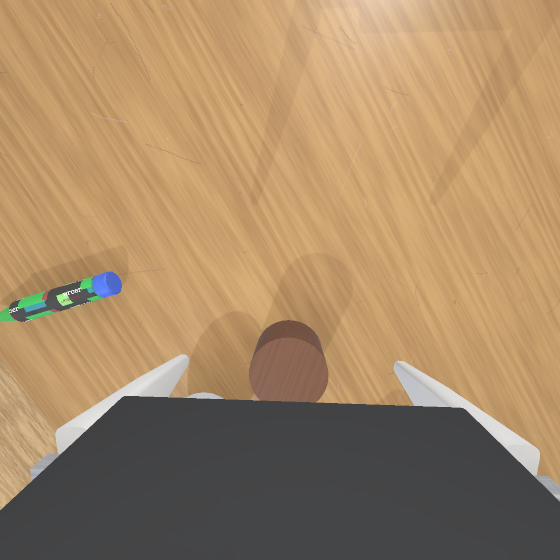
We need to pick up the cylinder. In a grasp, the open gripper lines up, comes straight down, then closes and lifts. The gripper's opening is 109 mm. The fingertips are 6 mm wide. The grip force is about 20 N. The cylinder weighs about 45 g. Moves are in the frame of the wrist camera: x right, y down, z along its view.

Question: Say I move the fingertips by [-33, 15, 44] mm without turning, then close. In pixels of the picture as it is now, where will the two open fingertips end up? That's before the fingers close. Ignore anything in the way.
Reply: [163, 362] and [318, 366]

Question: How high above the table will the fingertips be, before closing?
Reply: 23 mm

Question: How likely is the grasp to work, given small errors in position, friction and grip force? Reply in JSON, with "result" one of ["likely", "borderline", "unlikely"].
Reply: {"result": "unlikely"}

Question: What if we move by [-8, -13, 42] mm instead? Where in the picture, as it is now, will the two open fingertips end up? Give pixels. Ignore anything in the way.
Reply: [197, 323] and [354, 327]

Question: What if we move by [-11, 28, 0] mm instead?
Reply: [169, 411] and [373, 418]

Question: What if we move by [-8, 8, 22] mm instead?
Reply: [188, 362] and [364, 367]

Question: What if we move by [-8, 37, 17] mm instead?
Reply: [184, 412] and [367, 418]

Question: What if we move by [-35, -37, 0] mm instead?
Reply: [123, 291] and [326, 295]

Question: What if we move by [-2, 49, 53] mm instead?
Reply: [210, 404] and [359, 409]

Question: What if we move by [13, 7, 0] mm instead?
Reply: [213, 373] and [419, 379]
